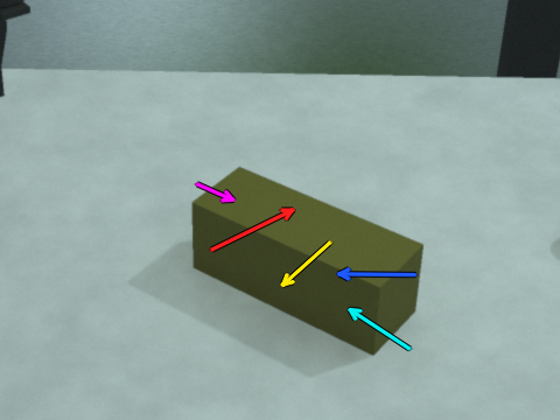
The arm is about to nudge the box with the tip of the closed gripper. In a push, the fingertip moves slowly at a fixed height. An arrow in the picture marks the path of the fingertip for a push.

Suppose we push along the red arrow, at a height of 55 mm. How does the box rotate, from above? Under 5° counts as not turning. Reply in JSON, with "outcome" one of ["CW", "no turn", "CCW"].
{"outcome": "CW"}
